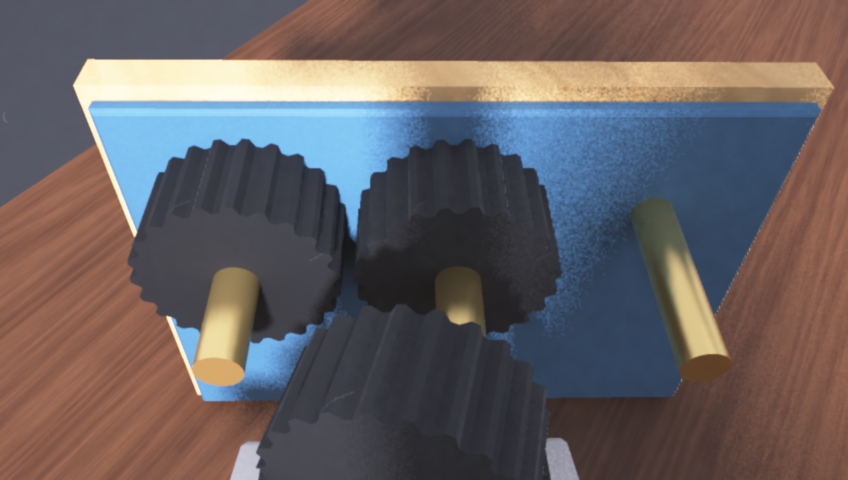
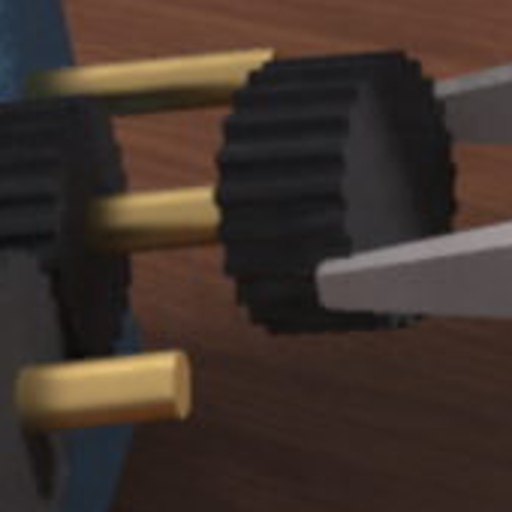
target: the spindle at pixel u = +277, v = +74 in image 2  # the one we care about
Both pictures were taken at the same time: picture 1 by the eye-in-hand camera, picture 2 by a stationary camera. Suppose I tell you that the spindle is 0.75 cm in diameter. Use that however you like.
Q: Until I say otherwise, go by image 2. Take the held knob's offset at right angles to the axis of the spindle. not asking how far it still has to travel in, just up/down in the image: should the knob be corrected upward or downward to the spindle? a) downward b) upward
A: b

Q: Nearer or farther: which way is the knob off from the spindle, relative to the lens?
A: Nearer

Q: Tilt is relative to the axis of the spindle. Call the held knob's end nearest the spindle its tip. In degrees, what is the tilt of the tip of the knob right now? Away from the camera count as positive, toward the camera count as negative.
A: +15°

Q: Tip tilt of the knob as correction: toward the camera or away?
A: As correction, the tip should be tilted 15° toward the camera.
